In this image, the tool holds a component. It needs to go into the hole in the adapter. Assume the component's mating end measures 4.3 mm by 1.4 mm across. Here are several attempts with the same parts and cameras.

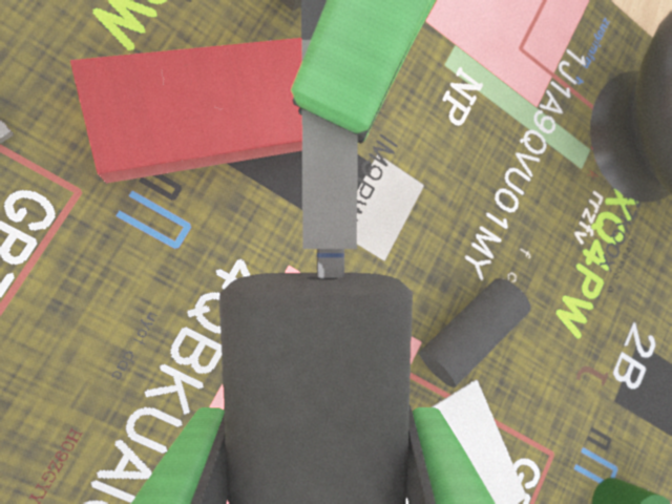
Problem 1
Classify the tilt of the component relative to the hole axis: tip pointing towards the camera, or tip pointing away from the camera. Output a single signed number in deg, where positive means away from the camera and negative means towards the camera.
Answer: -4.2

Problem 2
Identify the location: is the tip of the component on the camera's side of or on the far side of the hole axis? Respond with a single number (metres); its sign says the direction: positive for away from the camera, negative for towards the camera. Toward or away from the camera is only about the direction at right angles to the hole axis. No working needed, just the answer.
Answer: 0.0000

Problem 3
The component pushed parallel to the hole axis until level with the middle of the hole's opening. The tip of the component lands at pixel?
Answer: [330, 278]

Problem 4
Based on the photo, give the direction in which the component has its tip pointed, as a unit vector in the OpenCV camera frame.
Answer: [0.00, 0.99, 0.11]

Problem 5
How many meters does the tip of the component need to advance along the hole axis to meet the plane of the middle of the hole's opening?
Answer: 0.0002 m

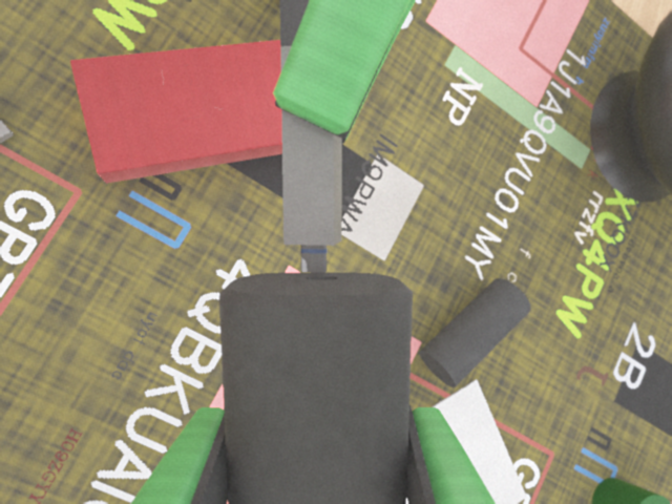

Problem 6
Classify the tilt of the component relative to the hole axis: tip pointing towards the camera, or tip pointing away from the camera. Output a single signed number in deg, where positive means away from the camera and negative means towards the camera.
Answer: -3.1

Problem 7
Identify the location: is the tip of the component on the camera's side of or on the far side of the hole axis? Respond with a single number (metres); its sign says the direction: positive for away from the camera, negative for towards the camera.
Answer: 0.0038

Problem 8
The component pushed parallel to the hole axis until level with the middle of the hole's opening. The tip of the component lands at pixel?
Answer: [313, 272]

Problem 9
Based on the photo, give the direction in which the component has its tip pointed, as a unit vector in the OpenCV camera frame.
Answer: [0.00, 0.99, 0.13]

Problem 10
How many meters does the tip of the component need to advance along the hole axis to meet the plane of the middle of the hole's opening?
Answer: 0.0002 m
